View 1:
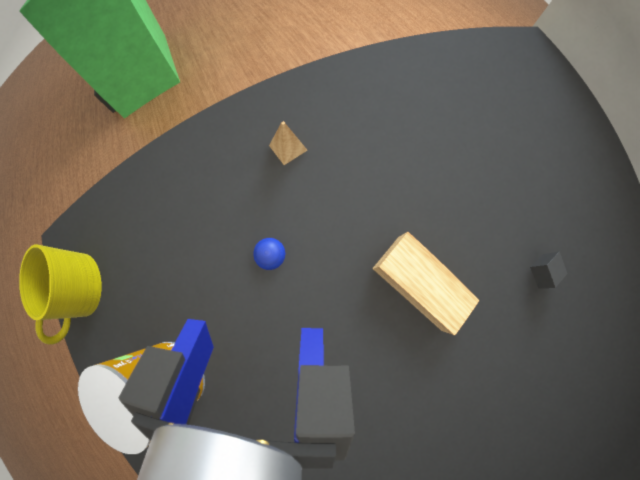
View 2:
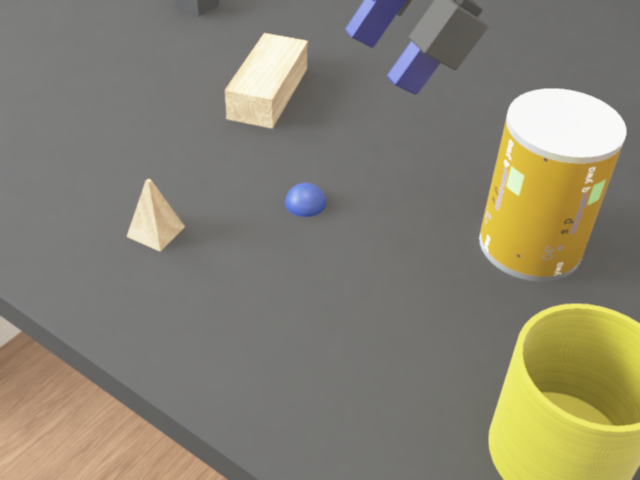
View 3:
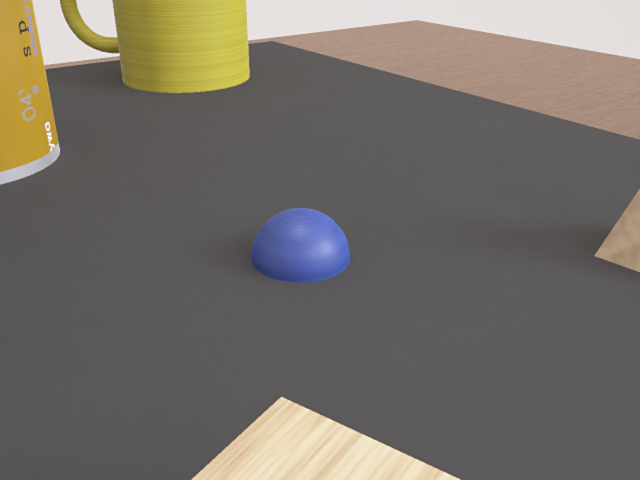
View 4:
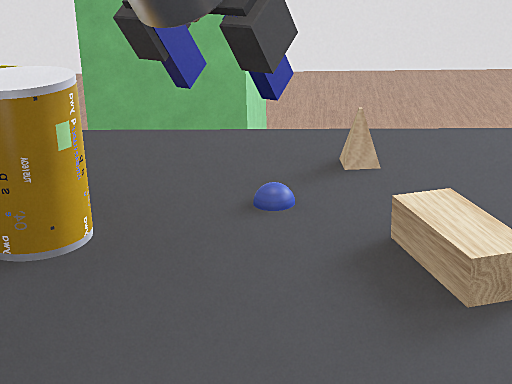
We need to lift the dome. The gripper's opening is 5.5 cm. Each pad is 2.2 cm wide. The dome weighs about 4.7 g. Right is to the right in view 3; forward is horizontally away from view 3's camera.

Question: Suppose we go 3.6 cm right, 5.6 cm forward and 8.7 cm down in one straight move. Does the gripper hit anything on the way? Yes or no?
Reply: No
